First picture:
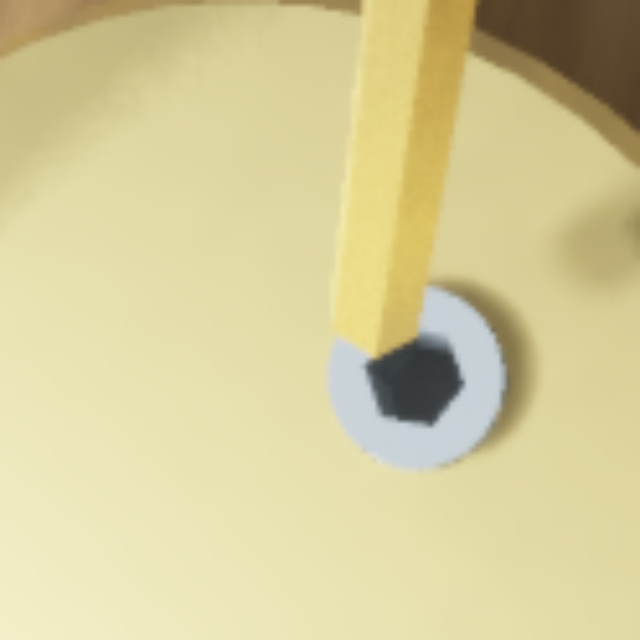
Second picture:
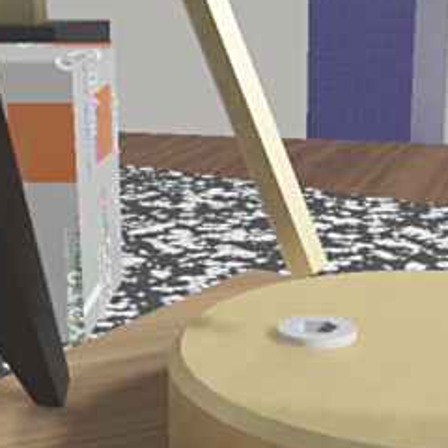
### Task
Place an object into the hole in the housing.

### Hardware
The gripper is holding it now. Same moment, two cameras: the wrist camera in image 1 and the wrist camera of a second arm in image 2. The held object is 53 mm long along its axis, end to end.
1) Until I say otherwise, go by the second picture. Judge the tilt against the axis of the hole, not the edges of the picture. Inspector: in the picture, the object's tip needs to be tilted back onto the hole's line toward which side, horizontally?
Left
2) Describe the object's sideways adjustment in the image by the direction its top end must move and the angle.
Right, 22°
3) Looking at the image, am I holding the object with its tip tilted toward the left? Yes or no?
No
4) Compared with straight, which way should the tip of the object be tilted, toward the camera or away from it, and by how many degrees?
Away from the camera, 2°
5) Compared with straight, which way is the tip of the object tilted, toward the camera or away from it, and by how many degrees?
Toward the camera, 2°
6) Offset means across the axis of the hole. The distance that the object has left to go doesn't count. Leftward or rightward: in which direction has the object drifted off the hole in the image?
Leftward
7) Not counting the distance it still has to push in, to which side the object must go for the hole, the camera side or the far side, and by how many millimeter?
To the far side, 1.6 mm.
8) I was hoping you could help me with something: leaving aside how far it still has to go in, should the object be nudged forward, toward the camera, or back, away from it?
back
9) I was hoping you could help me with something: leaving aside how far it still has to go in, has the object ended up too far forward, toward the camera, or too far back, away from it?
forward
